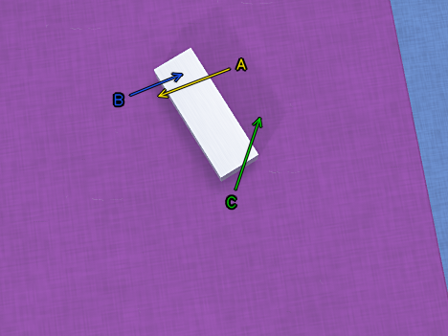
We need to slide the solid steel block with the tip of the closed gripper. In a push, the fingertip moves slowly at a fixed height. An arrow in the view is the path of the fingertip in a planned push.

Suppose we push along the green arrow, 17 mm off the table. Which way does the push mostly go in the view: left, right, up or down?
up

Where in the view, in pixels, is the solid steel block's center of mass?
[206, 115]

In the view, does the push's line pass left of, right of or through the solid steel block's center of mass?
Right of it

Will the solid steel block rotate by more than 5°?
Yes
